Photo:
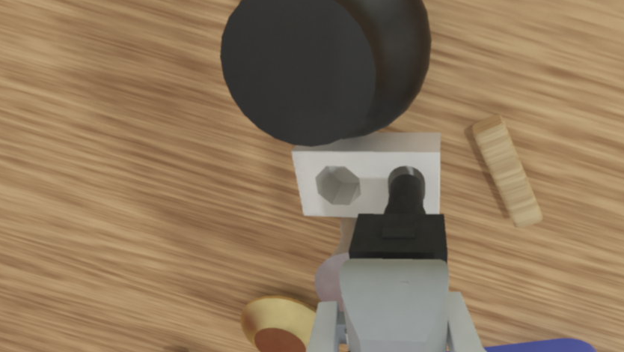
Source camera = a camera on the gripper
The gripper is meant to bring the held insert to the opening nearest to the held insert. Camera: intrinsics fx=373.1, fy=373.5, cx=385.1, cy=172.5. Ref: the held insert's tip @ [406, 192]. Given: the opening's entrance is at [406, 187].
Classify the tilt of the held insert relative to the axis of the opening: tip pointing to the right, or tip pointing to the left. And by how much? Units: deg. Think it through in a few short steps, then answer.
Tip at [406, 192]
50 mm back along its center line: [403, 250]
If it were straight, that would be at [396, 251]
The difference has a component of 6.2 px to the right
At about 2.22 px/mm, that's 6.2 / 2.22 = 2.8 mm
Its back end leans asin(2.8 / 50) = 3° that way, so its tip points to the left
Final answer: left, 3°

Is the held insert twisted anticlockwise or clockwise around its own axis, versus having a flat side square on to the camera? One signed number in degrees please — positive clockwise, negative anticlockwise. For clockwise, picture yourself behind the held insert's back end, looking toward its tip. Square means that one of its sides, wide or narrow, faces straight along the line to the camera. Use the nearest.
-5

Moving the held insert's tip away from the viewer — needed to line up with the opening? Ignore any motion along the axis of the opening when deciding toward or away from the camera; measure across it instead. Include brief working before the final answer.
Tip at [406, 192], opening at [406, 187]
Gap along the axis ≈ 1.3 mm
Pushed straight in, it lands at [407, 191]
Its miss has a component of 3.8 px away from the viewer
Scale that way ≈ 1.49 px/mm
Offset = 3.8 / 1.49 = 2.6 mm
Final answer: no

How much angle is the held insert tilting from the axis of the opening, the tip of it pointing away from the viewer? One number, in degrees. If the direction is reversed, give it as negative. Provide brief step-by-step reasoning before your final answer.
Tip at [406, 192]
50 mm back along its center line: [403, 250]
If it were straight, that would be at [396, 251]
The difference has a component of 1.8 px toward the viewer
At about 1.7 px/mm, that's 1.8 / 1.7 = 1.1 mm
Its back end leans asin(1.1 / 50) = 1° that way, so its tip points away from the viewer
Final answer: 1

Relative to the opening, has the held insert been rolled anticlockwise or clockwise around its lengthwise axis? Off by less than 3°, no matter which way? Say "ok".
ok

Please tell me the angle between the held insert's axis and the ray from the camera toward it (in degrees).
31°

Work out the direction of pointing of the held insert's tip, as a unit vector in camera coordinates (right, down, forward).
[0.08, -0.47, 0.88]

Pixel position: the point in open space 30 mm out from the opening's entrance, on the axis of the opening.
[400, 218]

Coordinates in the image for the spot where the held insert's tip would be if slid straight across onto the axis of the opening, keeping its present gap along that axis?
[406, 188]

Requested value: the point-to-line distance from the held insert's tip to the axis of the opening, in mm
2.7 mm
